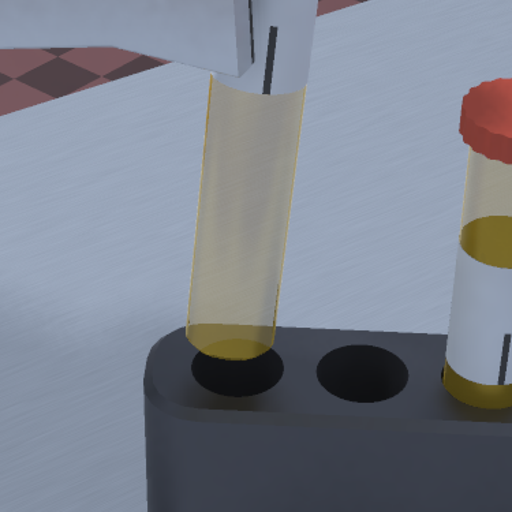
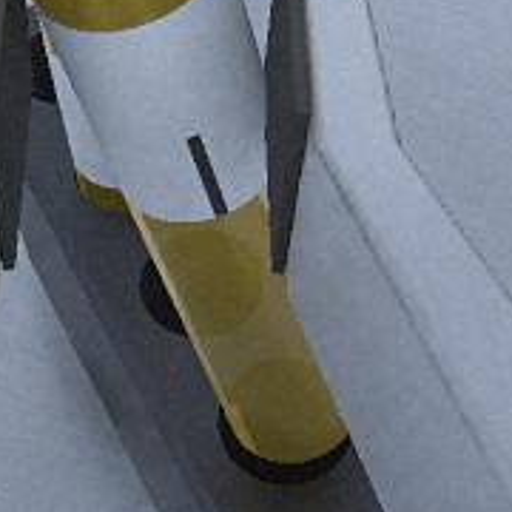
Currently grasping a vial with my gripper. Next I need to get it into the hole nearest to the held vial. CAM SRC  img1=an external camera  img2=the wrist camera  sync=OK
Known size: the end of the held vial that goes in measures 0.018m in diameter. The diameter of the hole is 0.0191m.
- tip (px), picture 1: (229, 339)
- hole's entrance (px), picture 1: (237, 367)
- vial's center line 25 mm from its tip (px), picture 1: (241, 229)
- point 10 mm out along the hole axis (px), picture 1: (238, 328)
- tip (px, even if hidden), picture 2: (293, 402)
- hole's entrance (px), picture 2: (285, 420)
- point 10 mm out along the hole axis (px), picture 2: (283, 386)
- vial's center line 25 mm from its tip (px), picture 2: (257, 308)
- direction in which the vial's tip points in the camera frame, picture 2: [0.25, 0.64, 0.73]
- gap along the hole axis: 8 mm
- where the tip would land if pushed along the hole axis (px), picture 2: (295, 428)
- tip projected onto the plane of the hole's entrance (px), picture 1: (229, 368)
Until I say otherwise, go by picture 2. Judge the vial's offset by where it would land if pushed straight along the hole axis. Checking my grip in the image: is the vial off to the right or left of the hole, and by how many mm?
Right, 1 mm
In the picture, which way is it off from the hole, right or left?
right
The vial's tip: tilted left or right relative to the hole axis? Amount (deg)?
9° right
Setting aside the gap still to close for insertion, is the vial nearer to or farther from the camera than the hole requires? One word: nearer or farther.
nearer
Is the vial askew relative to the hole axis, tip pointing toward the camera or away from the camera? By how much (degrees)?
1° toward
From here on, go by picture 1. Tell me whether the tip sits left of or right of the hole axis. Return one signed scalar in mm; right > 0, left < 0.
-2
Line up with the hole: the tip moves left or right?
right
